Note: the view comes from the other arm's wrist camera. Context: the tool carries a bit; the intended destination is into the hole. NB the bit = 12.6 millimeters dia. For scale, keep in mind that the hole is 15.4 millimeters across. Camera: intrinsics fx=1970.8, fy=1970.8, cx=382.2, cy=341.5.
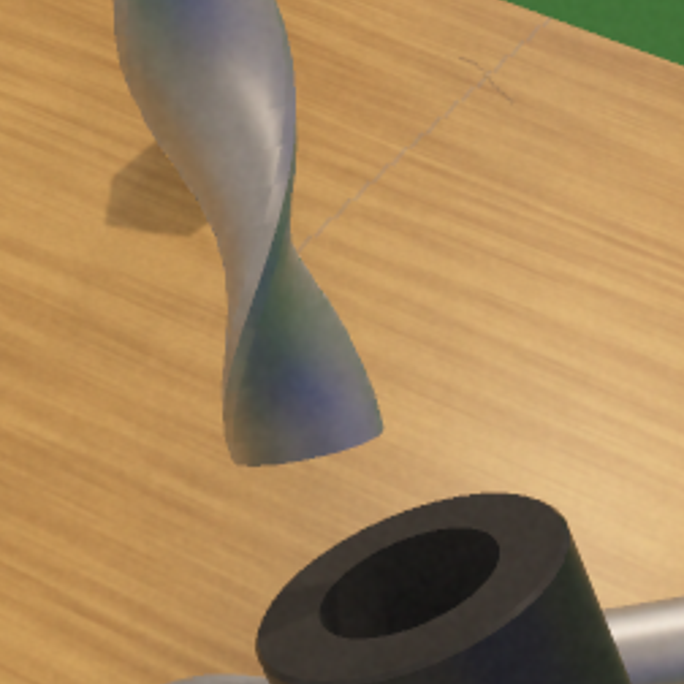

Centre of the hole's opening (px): (408, 581)
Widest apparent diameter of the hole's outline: 193 px
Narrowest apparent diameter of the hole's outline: 85 px
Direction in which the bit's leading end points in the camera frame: [0.22, 0.91, 0.36]
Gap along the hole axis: 11.8 mm
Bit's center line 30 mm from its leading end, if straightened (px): (156, 105)
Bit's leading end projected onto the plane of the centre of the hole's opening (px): (362, 567)

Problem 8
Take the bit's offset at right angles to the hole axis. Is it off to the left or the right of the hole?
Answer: left

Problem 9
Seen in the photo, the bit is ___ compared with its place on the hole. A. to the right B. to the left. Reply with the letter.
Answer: B

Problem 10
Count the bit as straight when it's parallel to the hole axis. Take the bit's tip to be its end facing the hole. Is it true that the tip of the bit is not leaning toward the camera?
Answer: Yes

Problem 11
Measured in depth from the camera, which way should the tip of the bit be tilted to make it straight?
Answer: Toward the camera

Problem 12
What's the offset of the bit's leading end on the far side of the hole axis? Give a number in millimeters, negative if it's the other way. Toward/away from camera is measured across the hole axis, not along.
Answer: 5.9

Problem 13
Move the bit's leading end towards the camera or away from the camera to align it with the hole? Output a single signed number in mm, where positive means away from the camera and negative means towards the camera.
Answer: -5.9

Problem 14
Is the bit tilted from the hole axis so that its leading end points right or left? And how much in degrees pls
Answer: Left, 8.6 deg

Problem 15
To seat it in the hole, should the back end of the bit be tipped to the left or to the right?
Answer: left
